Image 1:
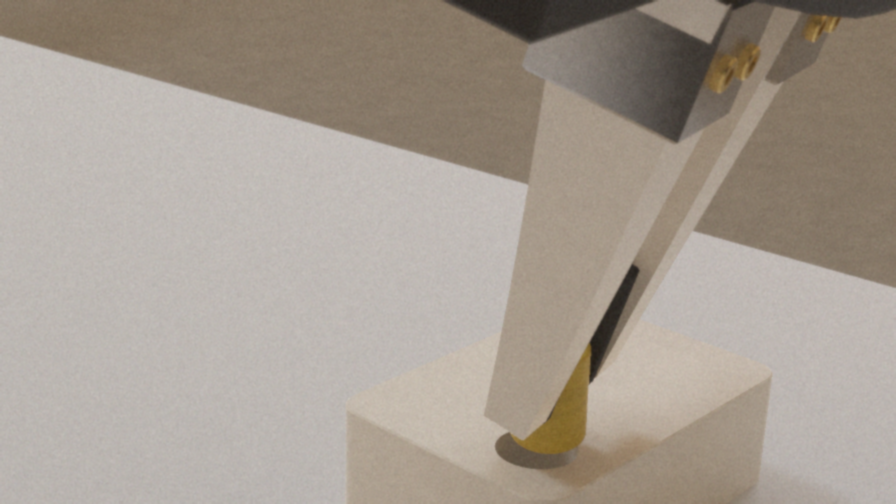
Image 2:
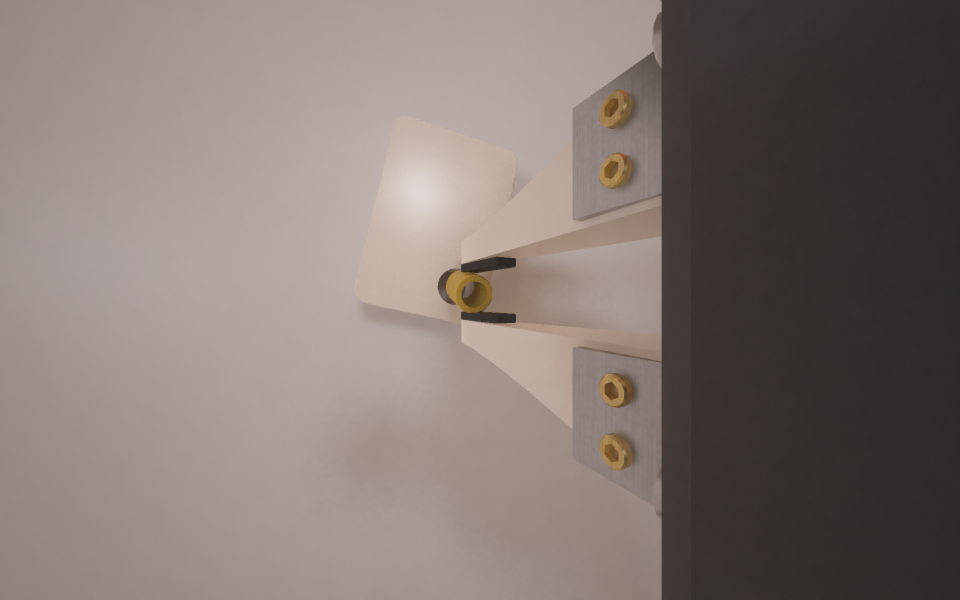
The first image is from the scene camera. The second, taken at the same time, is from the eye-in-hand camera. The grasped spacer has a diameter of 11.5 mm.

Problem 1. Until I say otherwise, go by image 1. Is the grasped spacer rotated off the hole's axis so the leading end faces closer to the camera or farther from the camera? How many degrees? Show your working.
If it were straight, the grasped spacer would be seen about 62° from end-on
It's seen about 51° from end-on
Its tail end leans 62 - 51 = 11° closer to the camera, so its leading end points farther from the camera
Answer: Farther, 11°

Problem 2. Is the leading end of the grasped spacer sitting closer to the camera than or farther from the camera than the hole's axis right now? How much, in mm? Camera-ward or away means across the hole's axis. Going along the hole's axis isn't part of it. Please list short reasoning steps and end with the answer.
Leading end at [548, 429], hole at [536, 448]
Gap along the axis ≈ 3.8 mm
Pushed straight in, it lands at [546, 451]
Its miss has a component of 2.5 px closer to the camera
Scale that way ≈ 3.21 px/mm
Offset = 2.5 / 3.21 = 0.8 mm
Answer: Closer, 0.8 mm

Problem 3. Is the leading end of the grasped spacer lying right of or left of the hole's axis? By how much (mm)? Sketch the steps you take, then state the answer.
Leading end at [548, 429], hole at [536, 448]
Gap along the axis ≈ 3.8 mm
Pushed straight in, it lands at [546, 451]
Its miss has a component of 10.3 px right
Scale that way ≈ 6.57 px/mm
Offset = 10.3 / 6.57 = 1.6 mm
Answer: Right, 1.6 mm

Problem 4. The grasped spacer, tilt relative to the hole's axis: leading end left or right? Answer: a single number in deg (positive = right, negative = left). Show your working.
Leading end at [548, 429]
10 mm back along its center line: [549, 376]
If it were straight, that would be at [551, 369]
The difference has a component of 1.6 px left
At about 6.78 px/mm, that's 1.6 / 6.78 = 0.2 mm
Its tail end leans asin(0.2 / 10) = 1° that way, so its leading end points right
Answer: 1
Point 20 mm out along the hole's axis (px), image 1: [543, 328]
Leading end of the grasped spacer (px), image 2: [462, 286]
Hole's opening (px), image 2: [456, 286]
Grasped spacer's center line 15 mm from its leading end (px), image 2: [473, 294]
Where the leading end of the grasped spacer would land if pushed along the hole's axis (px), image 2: [461, 286]

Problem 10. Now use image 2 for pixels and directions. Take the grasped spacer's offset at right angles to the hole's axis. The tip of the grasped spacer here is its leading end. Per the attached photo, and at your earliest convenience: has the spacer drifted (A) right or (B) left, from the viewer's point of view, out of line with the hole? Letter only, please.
A
